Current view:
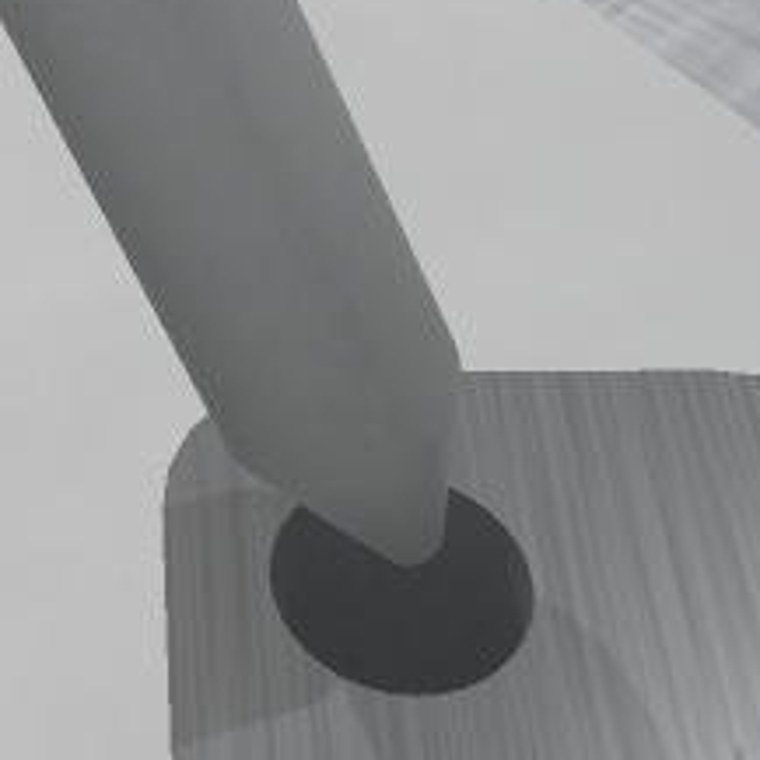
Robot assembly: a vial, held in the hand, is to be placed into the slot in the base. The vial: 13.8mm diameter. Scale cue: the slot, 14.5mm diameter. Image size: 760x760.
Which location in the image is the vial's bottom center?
(412, 541)
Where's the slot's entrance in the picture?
(399, 579)
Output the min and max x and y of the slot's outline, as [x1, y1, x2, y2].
[269, 474, 534, 695]
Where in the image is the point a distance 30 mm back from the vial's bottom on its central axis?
(221, 154)
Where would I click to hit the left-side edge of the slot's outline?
(269, 563)
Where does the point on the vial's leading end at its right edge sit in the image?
(441, 538)
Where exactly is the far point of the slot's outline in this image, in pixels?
(402, 474)
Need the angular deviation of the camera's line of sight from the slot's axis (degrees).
35°
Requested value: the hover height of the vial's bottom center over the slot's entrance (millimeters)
0.7 mm
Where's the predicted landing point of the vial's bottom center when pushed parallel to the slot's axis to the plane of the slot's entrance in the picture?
(412, 549)
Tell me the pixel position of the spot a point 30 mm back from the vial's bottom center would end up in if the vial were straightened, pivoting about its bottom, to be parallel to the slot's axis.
(422, 170)
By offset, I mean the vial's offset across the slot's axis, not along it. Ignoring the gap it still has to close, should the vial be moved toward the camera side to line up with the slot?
Yes
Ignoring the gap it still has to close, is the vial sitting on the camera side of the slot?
No
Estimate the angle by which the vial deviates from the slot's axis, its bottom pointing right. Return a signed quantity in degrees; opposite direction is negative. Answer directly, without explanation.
20
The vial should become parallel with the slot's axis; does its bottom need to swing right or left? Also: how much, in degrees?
left, 20°
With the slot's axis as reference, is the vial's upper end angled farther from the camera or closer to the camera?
farther
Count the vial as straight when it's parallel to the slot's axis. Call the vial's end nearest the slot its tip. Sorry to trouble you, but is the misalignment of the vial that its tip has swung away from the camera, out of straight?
No
